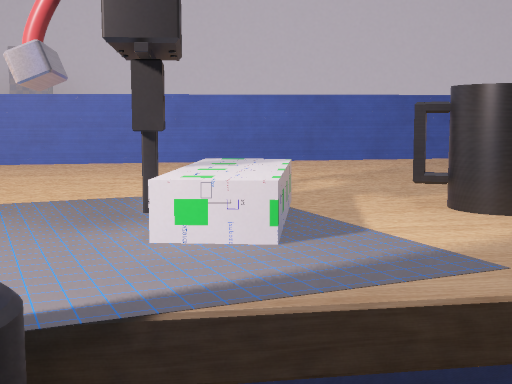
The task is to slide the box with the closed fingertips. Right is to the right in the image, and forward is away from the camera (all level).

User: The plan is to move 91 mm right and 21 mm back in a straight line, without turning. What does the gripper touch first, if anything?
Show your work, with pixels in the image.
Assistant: Path of the gripper's tip: [151, 211] to [279, 215]
Height above the table: 6 mm to 6 mm
After 15 mm, a finger hits the box at [176, 169].
Answer: The box
